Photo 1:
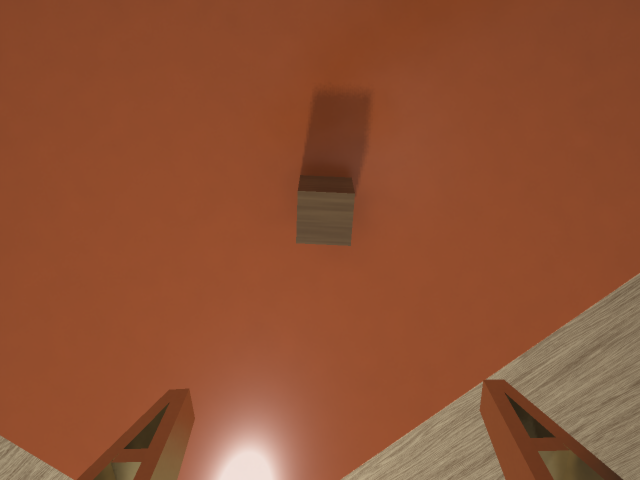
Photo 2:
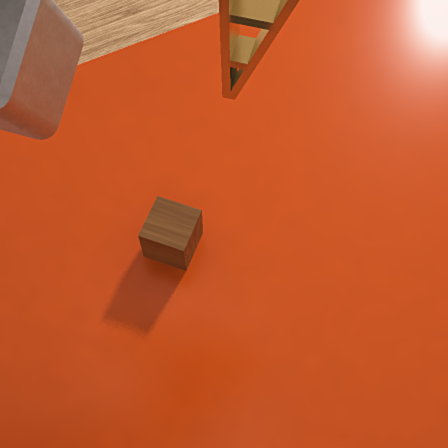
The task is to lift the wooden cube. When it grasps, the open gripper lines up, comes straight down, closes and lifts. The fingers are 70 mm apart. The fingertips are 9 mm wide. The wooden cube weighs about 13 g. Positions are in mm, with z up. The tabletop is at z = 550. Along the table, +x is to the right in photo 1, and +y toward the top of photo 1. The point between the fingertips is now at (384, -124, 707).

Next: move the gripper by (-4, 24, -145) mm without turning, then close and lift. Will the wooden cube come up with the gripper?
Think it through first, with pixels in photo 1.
Open fingertips: (251, 159) and (390, 153)
Their height above the table: 12 mm
Way in: clear.
Between the pads: nothing. They close 8 mm to the side of it.
Answer: No.

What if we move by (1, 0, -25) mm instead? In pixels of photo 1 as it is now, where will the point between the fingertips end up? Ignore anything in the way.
(338, 338)

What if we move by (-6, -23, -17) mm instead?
(311, 421)

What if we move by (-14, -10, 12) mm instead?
(273, 470)

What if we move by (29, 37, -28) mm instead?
(445, 216)
